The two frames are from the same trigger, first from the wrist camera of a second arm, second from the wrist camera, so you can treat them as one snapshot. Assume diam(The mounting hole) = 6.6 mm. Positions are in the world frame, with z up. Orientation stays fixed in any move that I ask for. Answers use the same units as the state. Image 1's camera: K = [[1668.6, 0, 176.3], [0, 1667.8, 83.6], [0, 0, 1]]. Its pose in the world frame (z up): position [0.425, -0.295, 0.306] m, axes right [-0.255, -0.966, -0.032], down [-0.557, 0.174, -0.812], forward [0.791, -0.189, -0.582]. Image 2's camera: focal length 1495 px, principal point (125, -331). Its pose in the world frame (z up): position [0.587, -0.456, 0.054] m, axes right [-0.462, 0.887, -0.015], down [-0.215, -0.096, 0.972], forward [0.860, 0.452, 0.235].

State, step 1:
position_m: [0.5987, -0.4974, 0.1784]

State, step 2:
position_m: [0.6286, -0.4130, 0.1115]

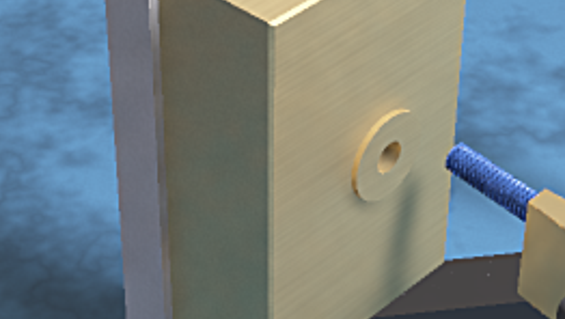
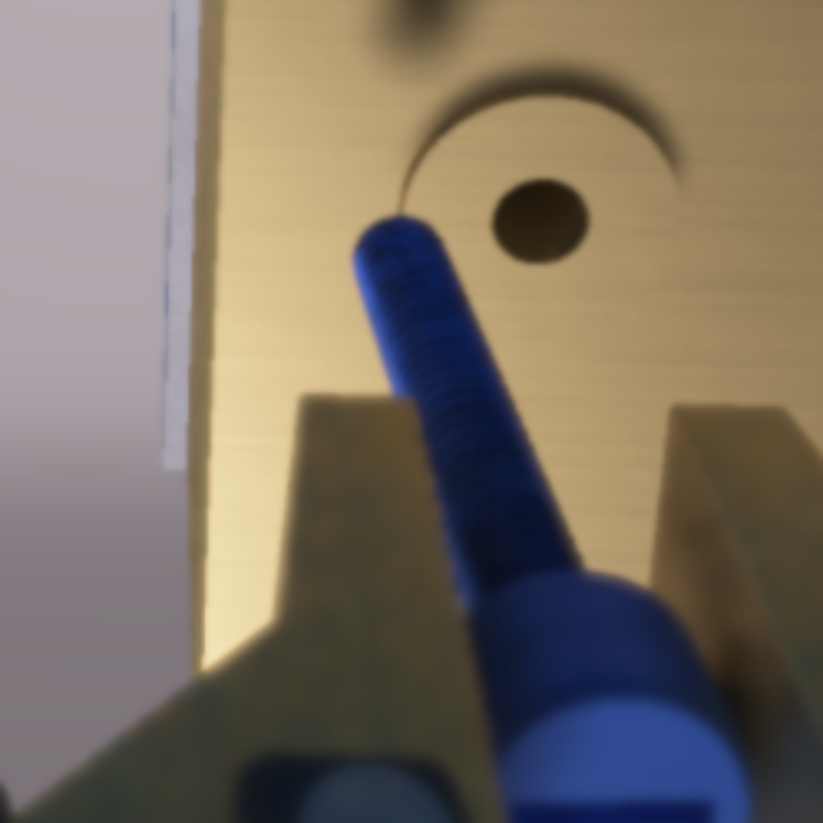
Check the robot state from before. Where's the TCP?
[0.6286, -0.4130, 0.1115]
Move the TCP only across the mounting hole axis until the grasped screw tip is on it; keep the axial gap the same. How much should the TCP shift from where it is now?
[-0.0052, 0.0094, 0.0020]
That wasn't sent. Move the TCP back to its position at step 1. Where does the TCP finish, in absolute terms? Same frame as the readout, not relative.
[0.5987, -0.4974, 0.1784]
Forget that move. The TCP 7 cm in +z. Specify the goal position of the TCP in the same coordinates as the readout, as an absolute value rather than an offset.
[0.6286, -0.4130, 0.1815]
